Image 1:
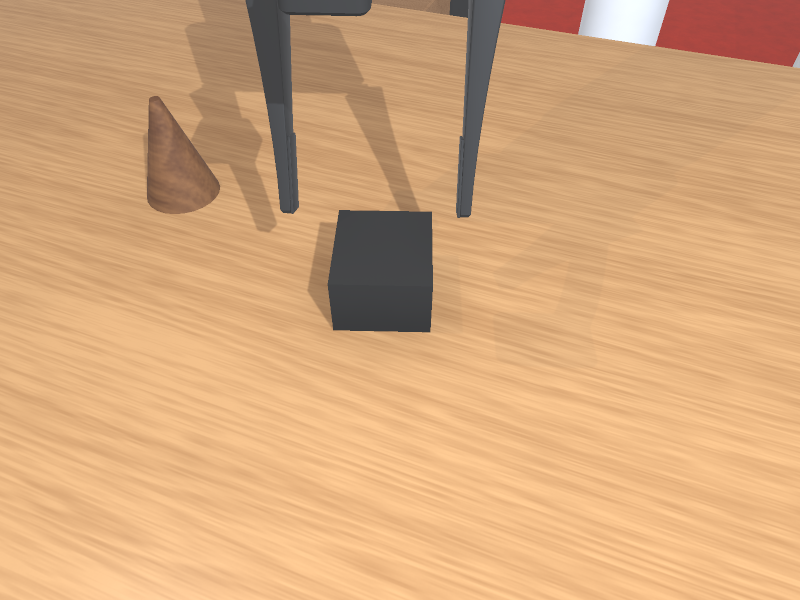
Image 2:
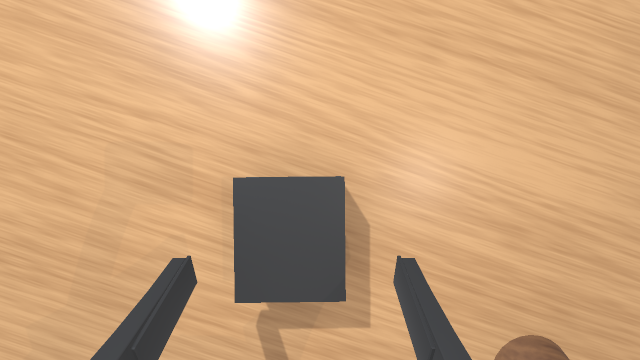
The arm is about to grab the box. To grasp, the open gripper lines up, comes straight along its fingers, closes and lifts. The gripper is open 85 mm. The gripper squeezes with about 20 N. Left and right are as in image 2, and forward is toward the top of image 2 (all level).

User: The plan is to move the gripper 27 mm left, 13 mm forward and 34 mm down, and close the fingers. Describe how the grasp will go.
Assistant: A finger hits the box on the way in.
